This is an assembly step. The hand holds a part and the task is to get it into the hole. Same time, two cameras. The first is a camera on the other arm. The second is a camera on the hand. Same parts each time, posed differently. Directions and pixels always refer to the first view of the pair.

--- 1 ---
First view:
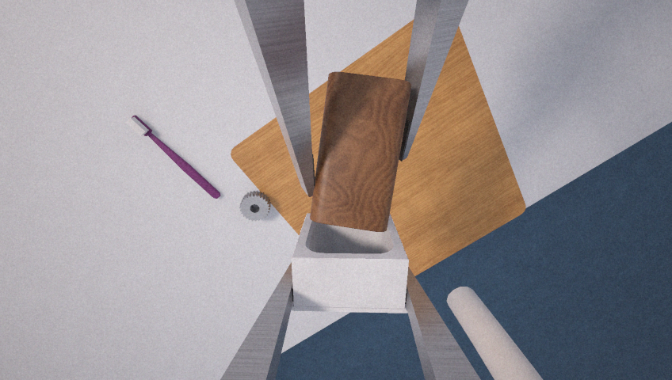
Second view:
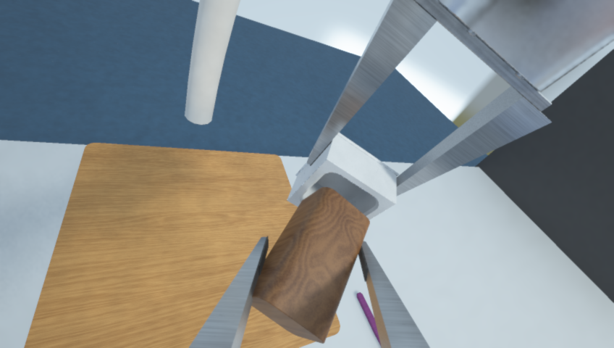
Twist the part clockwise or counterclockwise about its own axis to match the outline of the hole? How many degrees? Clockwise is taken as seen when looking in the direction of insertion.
Counterclockwise, 3°

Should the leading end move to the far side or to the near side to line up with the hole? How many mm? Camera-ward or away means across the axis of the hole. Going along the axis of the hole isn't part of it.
Near side, 3 mm

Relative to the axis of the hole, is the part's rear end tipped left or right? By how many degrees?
Right, 8°

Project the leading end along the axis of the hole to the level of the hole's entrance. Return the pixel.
[348, 230]

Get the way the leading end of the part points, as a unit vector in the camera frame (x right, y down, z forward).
[-0.14, 0.98, 0.13]

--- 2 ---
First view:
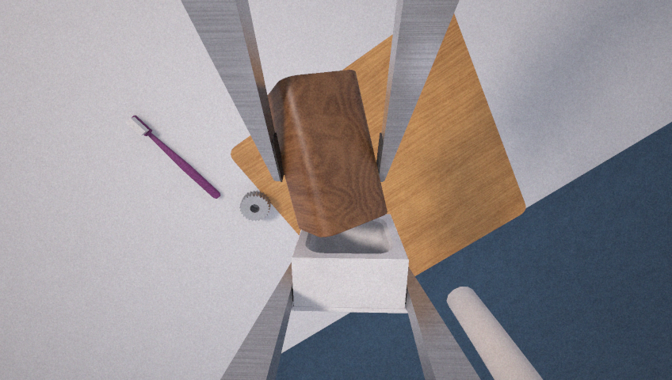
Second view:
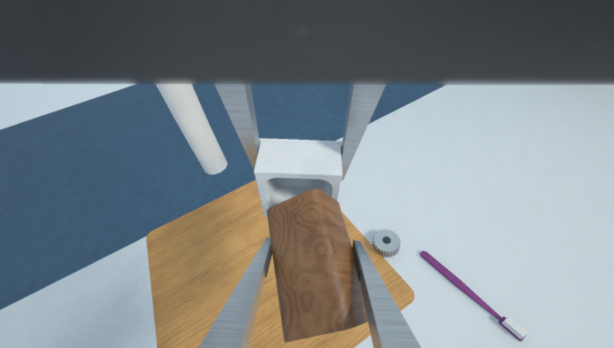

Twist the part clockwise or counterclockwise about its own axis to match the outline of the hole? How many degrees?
Clockwise, 31°

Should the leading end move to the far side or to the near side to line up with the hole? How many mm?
Far side, 3 mm

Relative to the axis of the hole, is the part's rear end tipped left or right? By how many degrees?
Left, 14°

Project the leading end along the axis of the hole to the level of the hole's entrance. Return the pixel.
[341, 234]

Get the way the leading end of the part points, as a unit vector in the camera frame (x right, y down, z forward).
[0.24, 0.96, 0.13]

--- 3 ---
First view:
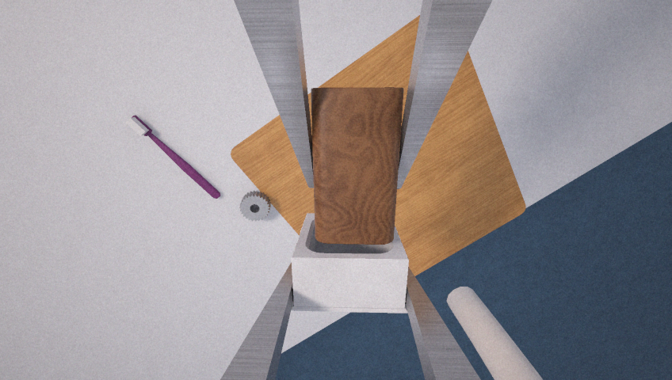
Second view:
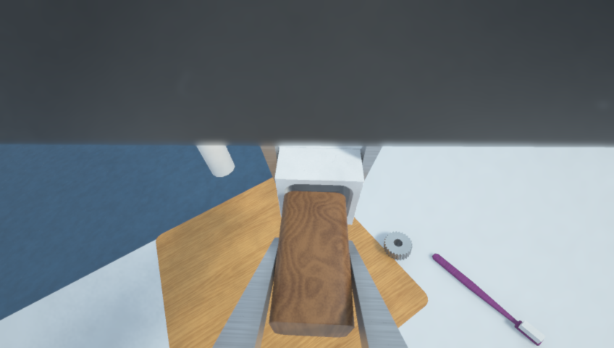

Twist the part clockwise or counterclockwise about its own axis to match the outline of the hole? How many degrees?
Counterclockwise, 1°

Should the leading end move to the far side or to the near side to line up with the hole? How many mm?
0 mm

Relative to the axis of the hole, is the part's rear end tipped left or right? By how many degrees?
0°

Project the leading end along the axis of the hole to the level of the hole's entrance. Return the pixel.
[353, 232]

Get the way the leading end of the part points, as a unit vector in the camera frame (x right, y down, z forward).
[0.00, 0.95, 0.31]

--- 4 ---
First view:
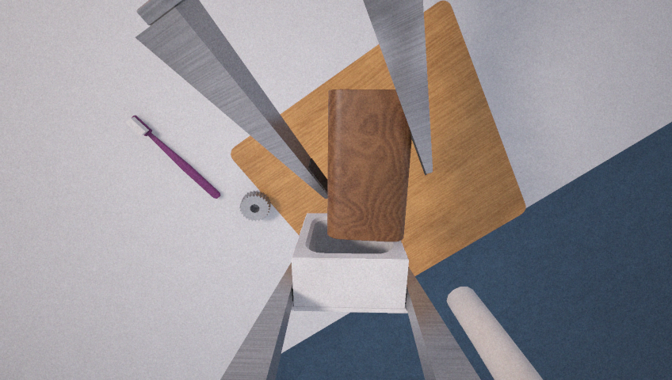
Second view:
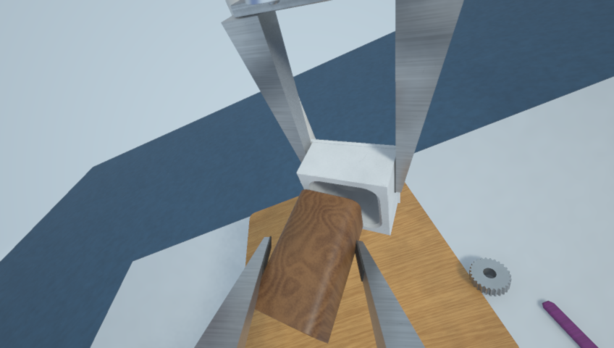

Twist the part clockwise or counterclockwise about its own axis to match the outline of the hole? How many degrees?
Counterclockwise, 3°

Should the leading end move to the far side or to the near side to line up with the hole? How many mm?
Near side, 6 mm

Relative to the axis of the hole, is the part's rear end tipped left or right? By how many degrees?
Right, 1°

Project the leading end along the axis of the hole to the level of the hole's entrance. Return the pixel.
[364, 228]

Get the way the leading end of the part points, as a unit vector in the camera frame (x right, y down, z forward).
[-0.01, 0.97, 0.25]

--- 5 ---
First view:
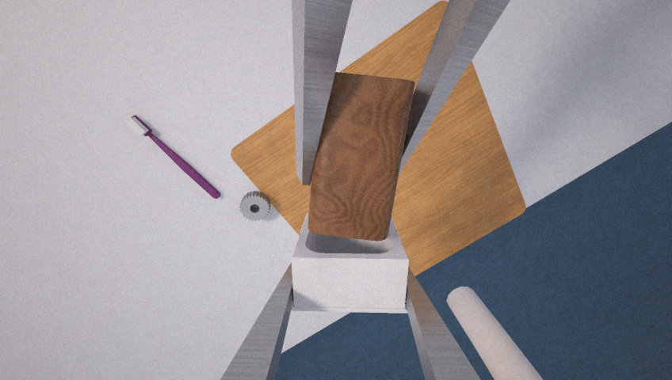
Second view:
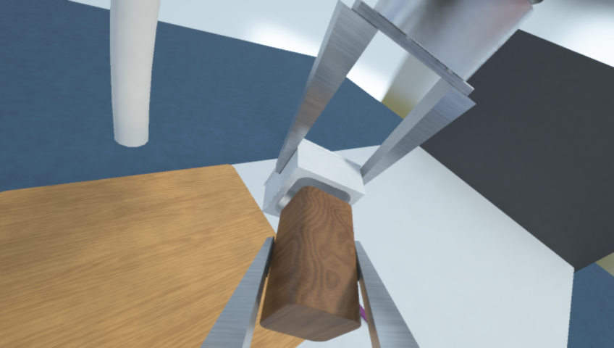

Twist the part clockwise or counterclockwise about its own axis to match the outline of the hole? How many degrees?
0°

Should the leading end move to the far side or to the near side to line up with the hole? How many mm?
Far side, 3 mm

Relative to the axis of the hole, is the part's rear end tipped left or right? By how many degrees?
Right, 6°

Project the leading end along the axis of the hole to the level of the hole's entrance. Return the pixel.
[347, 234]

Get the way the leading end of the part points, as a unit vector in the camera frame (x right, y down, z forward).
[-0.10, 0.95, 0.30]
